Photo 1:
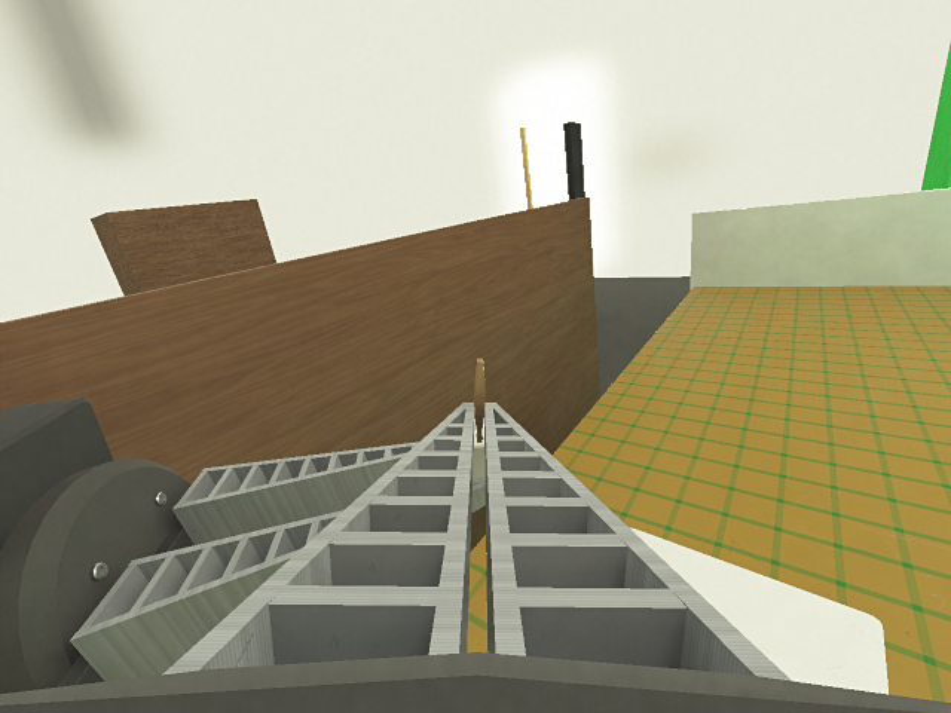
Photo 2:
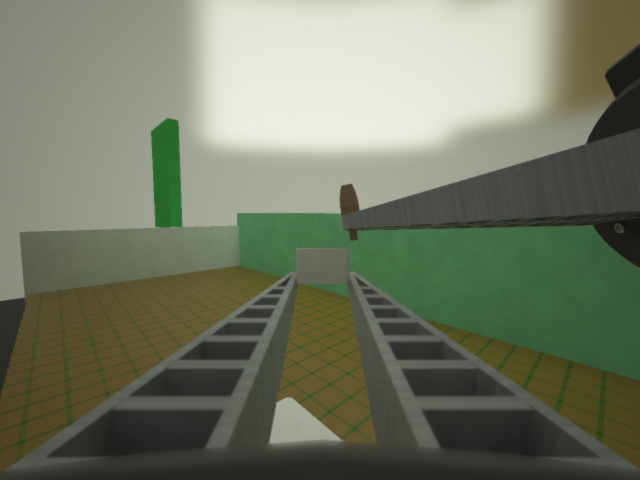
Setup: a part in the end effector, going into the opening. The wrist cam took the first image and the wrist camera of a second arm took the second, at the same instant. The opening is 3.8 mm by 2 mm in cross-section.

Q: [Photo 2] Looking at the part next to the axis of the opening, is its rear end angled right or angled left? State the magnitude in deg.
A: 7° left
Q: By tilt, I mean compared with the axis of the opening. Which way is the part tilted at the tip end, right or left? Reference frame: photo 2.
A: Right
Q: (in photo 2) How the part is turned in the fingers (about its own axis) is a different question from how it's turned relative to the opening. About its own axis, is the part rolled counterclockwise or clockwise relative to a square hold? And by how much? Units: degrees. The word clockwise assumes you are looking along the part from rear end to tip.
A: Hard to tell from this view: somewhere between 6° clockwise and 29° counterclockwise. I'd look again from closer, or from another side.
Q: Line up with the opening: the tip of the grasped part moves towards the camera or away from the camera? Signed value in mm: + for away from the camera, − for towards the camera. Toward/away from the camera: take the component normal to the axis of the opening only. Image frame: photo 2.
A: +1
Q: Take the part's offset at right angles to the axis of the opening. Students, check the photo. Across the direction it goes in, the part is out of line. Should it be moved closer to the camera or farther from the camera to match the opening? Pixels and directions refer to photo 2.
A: Farther
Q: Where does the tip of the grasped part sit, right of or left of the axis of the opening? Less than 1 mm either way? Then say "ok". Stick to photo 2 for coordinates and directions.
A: right
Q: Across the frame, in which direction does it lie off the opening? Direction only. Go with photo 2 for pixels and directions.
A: right
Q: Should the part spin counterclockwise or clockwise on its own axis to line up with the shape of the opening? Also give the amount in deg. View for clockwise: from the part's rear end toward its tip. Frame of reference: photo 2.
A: Can't tell exactly from this view: probably between 10° clockwise and 25° counterclockwise. I'd look again from closer, or from another side.
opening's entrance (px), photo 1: (479, 436)
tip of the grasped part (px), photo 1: (479, 440)
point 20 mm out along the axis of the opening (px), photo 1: (481, 384)
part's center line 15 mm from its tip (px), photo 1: (479, 396)
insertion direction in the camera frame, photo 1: [-0.03, 0.95, 0.31]
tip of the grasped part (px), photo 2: (354, 240)
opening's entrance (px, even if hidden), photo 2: (335, 248)
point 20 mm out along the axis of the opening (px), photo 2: (335, 207)
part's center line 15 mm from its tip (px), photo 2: (350, 209)
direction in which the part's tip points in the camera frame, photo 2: [0.12, 0.99, -0.10]
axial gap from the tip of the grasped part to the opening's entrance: 4 mm
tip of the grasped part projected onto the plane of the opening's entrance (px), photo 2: (354, 248)
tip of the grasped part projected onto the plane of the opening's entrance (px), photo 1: (479, 450)
